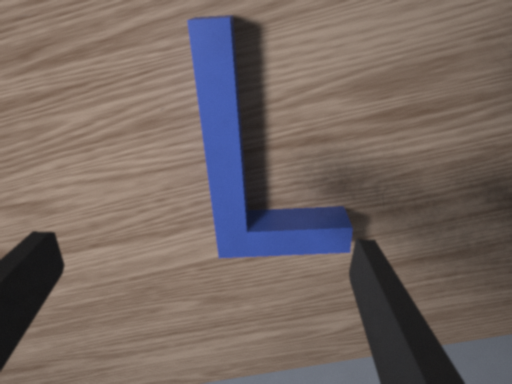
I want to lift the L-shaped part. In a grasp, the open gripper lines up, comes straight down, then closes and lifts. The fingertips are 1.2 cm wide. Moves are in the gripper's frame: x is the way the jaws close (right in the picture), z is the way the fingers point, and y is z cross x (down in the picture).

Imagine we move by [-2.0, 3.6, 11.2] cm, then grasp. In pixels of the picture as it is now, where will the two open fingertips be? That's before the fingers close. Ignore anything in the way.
[134, 173] and [259, 177]

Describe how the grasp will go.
It's held firmly, and lifts cleanly.

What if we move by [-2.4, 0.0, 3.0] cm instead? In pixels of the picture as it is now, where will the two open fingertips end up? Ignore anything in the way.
[28, 186] and [252, 192]
